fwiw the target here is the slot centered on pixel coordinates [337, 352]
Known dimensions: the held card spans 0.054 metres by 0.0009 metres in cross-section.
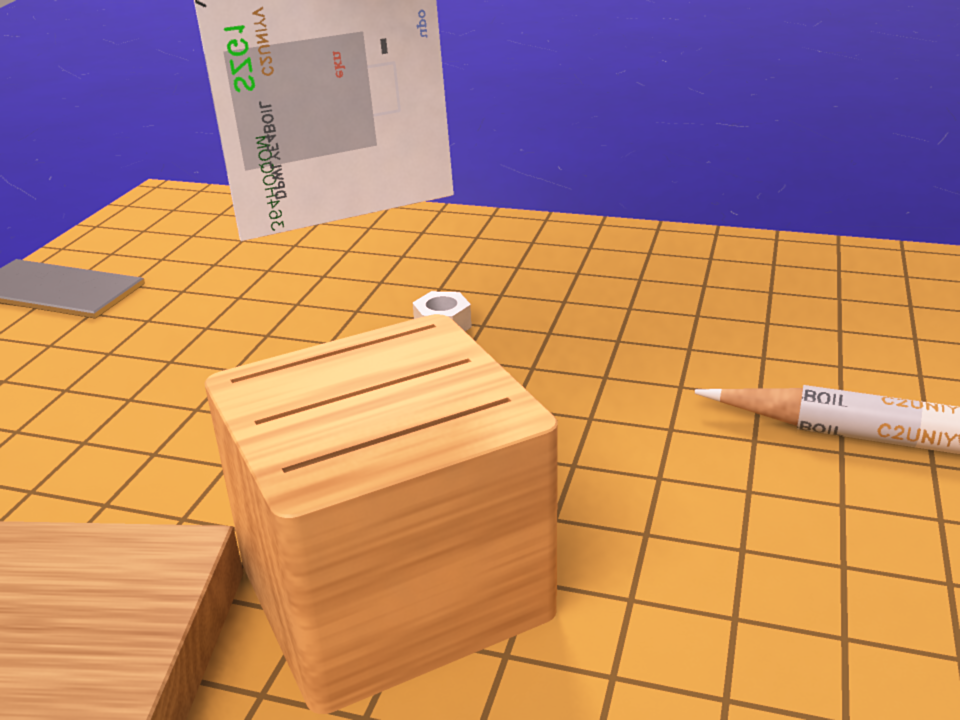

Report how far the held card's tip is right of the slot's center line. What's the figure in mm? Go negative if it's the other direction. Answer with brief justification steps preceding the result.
Bottom at [351, 217], slot at [337, 352]
Gap along the axis ≈ 34.9 mm
Pushed straight in, it lands at [365, 343]
Its miss has a component of 28.6 px right
Scale that way ≈ 3.94 px/mm
Offset = 28.6 / 3.94 = 7.3 mm
So: +7.3

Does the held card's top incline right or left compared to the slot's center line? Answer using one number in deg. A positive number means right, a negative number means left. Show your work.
Bottom at [351, 217]
30 mm back along its center line: [333, 90]
If it were straight, that would be at [337, 92]
The difference has a component of 3.4 px left
At about 4.47 px/mm, that's 3.4 / 4.47 = 0.8 mm
Its top leans asin(0.8 / 30) = 2° that way, so its bottom points right
So: -2

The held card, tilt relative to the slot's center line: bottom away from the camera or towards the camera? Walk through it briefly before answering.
If it were straight, the held card would be seen about 68° from end-on
It's seen about 72° from end-on
Its top leans 72 - 68 = 4° away from the camera, so its bottom points towards the camera
So: towards

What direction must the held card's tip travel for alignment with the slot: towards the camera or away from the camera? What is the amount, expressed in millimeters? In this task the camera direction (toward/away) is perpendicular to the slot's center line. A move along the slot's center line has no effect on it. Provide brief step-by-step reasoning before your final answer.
Bottom at [351, 217], slot at [337, 352]
Gap along the axis ≈ 34.9 mm
Pushed straight in, it lands at [365, 343]
Its miss has a component of 5.9 px away from the camera
Scale that way ≈ 1.93 px/mm
Offset = 5.9 / 1.93 = 3.1 mm
So: 3.1 mm towards

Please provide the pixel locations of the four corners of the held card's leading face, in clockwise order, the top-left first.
[246, 239], [447, 195], [448, 196], [247, 240]

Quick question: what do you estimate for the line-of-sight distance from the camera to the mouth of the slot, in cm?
25.7 cm

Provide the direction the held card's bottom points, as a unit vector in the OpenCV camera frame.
[0.07, 0.89, 0.45]

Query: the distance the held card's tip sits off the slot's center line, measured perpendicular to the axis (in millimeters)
7.9
